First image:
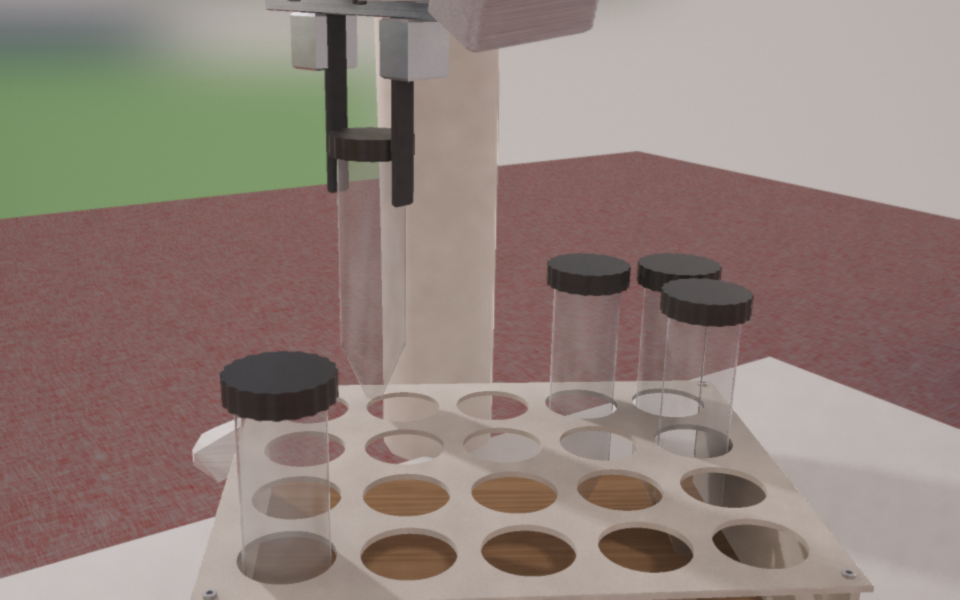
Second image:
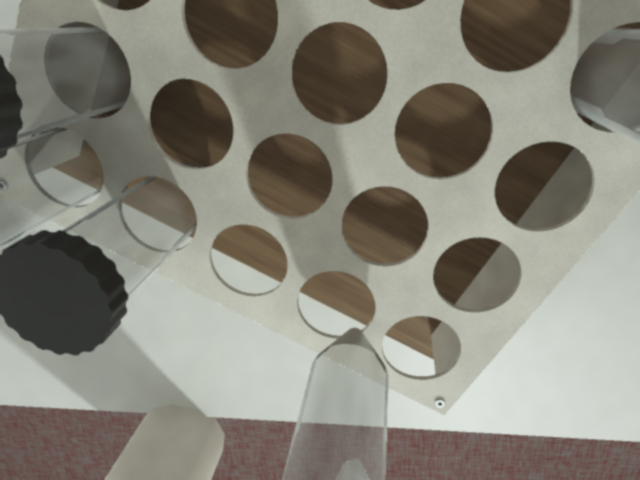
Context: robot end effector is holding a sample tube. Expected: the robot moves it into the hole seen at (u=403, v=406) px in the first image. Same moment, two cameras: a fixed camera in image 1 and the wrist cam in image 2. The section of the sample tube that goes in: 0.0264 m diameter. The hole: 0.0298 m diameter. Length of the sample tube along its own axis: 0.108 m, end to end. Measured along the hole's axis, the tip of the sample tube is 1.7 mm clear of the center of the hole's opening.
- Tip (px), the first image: [374, 396]
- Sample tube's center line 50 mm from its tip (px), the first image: [372, 280]
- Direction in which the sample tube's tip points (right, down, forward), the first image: [-0.02, 0.95, 0.31]
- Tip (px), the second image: [354, 334]
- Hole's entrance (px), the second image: [336, 306]
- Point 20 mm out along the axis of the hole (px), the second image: [329, 337]
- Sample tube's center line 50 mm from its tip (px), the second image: [340, 437]
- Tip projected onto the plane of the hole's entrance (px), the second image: [355, 332]
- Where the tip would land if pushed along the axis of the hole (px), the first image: [374, 400]

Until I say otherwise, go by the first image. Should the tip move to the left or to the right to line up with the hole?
Right

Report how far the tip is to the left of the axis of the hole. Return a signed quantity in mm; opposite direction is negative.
11.8

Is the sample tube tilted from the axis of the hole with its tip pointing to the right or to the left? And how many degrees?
0.0°

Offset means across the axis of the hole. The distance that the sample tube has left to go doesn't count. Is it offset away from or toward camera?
Away

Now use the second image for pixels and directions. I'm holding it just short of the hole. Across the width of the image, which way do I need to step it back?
To the left.

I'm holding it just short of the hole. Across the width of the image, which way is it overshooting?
To the right.
